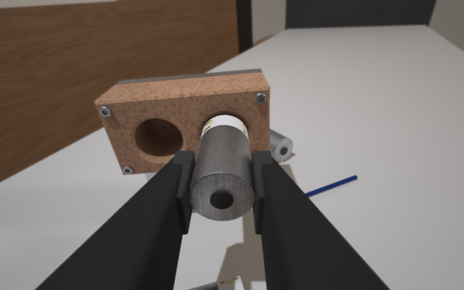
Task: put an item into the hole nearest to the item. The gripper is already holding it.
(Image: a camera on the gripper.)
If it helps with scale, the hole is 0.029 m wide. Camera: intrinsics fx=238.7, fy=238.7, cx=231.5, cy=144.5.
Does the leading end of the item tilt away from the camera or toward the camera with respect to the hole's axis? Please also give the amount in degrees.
toward, 0.2°
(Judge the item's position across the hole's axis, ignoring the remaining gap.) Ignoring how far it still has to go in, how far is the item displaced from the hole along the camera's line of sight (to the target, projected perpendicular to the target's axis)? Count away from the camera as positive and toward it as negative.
-4.2 mm
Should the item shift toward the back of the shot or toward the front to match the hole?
Toward the back
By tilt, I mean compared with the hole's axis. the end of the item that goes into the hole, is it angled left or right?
right
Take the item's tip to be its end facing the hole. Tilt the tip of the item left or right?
Left
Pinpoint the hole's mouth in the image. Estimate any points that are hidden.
(224, 136)
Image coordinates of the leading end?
(225, 135)
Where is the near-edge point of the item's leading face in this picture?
(224, 114)
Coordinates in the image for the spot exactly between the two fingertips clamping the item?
(223, 168)
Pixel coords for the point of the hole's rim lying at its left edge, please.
(200, 136)
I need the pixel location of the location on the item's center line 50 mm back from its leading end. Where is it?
(221, 199)
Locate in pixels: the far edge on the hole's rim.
(225, 156)
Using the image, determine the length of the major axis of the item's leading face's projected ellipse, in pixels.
46 px
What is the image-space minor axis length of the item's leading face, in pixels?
40 px
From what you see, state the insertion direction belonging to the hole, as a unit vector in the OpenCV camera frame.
[-0.03, -0.52, 0.85]
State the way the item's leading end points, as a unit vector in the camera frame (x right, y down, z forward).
[0.00, -0.52, 0.85]
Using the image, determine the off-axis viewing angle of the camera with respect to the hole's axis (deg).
29.3°
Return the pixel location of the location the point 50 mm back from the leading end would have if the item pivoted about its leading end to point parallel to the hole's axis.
(225, 198)
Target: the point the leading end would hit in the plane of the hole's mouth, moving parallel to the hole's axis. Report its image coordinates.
(224, 130)
